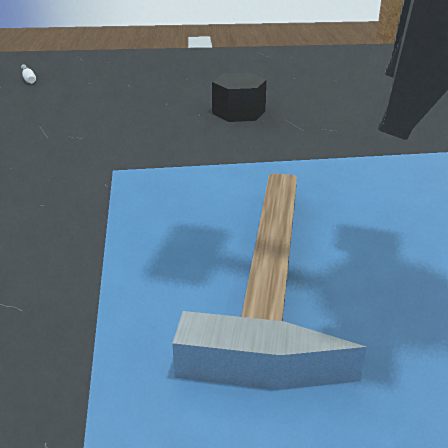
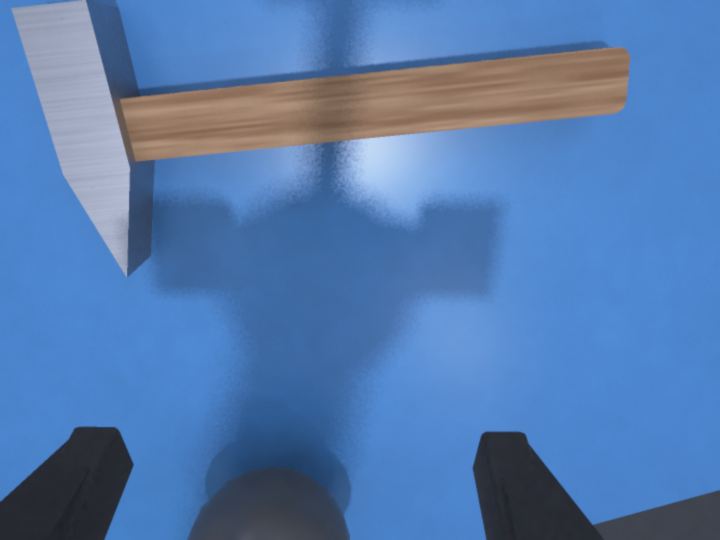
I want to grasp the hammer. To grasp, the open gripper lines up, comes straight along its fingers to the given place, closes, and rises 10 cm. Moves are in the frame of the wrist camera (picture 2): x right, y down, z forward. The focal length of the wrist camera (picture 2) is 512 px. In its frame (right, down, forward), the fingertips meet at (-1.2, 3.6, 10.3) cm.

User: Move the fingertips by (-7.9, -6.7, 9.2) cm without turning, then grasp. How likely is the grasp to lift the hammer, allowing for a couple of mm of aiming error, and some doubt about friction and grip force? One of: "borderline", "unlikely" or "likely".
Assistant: likely
